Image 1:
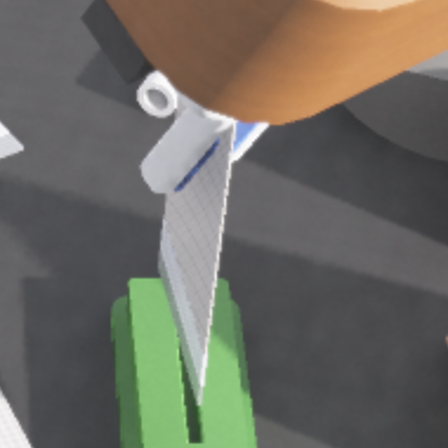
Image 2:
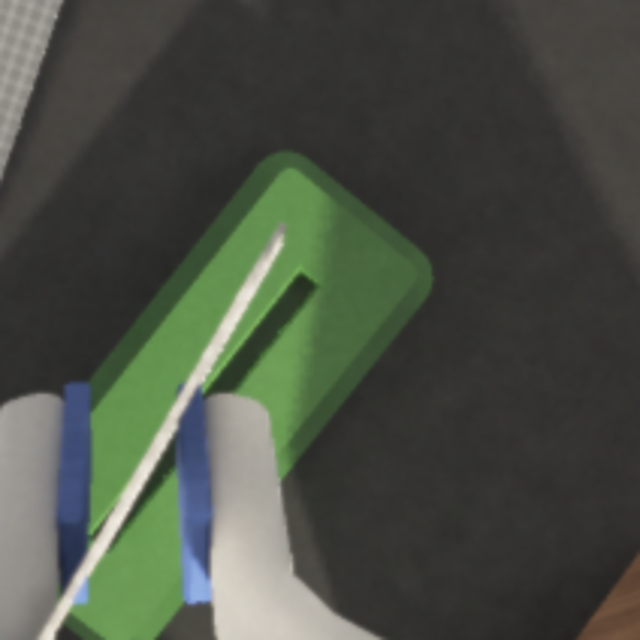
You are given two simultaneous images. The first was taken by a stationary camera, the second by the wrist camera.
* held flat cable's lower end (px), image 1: (179, 334)
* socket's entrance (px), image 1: (188, 372)
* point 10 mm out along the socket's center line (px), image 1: (193, 318)
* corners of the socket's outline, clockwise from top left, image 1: (174, 306), (187, 306), (202, 441), (188, 441)
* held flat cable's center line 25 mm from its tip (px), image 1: (194, 205)
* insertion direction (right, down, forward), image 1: [0.04, 0.73, 0.68]
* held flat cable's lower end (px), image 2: (193, 392)
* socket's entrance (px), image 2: (203, 410)
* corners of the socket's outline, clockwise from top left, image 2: (300, 270), (317, 284), (108, 548), (90, 535)
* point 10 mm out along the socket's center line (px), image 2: (204, 414)
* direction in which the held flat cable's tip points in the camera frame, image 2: [0.02, -0.17, 0.99]
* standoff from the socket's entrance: 0.0064 m
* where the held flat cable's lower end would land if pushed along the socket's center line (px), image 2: (192, 390)
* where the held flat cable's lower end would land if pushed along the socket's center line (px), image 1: (175, 369)
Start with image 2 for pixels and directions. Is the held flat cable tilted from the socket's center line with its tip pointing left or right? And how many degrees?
right, 3°
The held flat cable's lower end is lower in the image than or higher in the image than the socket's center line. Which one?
higher
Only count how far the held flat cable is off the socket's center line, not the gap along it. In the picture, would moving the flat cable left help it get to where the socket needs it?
No
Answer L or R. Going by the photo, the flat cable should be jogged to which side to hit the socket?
R
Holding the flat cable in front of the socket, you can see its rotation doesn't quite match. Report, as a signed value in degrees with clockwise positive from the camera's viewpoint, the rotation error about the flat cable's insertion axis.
-8 degrees
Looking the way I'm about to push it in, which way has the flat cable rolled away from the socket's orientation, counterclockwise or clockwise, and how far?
Counterclockwise, 8°.
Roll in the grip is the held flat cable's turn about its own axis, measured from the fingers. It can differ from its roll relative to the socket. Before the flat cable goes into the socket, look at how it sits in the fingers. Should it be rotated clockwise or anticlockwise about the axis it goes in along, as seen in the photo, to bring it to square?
It should be rotated anticlockwise.
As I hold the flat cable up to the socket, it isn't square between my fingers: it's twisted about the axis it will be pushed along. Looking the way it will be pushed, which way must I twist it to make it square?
Counterclockwise
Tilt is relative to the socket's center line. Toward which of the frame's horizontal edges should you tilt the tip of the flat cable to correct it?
Toward the bottom edge
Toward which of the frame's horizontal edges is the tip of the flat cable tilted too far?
Toward the top edge
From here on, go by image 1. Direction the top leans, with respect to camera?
Toward the camera.
